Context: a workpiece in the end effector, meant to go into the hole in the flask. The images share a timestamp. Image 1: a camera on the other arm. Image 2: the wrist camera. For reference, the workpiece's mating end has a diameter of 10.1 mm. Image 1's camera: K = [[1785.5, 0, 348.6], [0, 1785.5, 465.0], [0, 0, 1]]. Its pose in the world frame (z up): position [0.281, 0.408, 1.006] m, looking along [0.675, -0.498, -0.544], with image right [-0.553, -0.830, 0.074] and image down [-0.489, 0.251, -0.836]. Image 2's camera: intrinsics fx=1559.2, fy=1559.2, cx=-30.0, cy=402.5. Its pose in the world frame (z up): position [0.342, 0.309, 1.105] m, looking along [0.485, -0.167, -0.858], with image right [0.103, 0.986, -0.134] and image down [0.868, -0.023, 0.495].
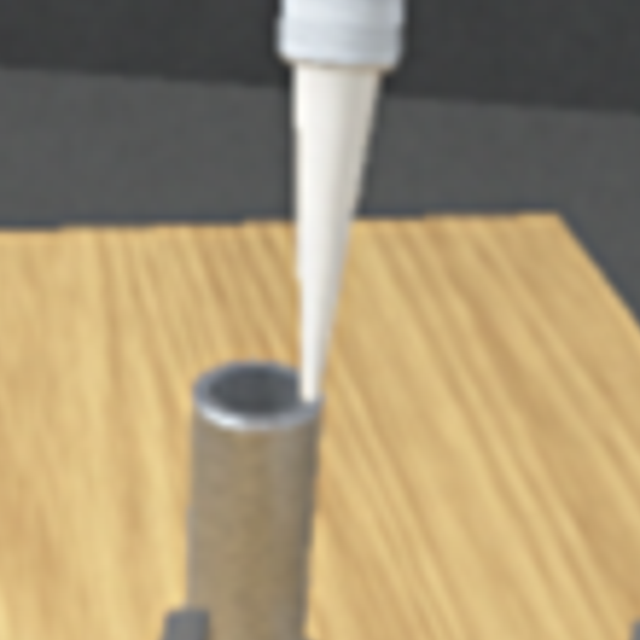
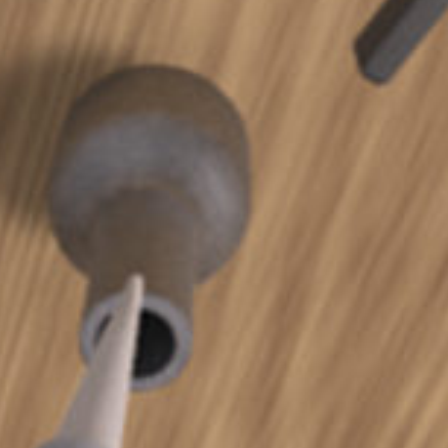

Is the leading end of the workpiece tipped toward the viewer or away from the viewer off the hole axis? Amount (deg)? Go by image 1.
14 deg toward
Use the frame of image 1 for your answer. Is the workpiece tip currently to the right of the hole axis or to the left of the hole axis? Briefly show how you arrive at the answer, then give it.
Leading end at (311, 398), hole at (258, 391)
Gap along the axis ≈ 7.1 mm
Pushed straight in, it lands at (307, 444)
Its miss has a component of 52.9 px to the right
Scale that way ≈ 7.42 px/mm
Offset = 52.9 / 7.42 = 7.1 mm
Final answer: Right
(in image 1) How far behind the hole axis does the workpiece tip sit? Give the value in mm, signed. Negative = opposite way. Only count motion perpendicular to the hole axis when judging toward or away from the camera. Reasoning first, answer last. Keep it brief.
Image 1: leading end at (311, 398), hole at (258, 391)
Image 2: leading end at (136, 280), hole at (135, 343)
Let g be the gap along the axis, d the offset away from image 1's camera, and s the offset to the right in image 1
s ≈ 7.1 mm
In image 1 it looks -0.6 mm out along the axis: 0.86 g + 0.51 d - 0.01 s = -0.6
In image 2 it looks -9.7 mm out along the axis: 0.46 g + 0.8 d - 0.39 s = -9.7
Solving: g = 6.9 mm, d = -12.6 mm
Final answer: -12.6
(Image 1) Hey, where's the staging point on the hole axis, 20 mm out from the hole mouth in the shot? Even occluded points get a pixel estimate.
(265, 260)
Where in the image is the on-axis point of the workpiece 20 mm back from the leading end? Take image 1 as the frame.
(323, 246)
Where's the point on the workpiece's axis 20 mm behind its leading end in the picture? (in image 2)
(111, 363)
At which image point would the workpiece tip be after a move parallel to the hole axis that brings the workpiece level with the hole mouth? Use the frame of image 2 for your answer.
(138, 260)
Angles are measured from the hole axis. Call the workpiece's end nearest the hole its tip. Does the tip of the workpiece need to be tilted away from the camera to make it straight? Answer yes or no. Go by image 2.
yes
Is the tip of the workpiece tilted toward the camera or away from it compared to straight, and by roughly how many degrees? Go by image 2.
Toward the camera, 13°
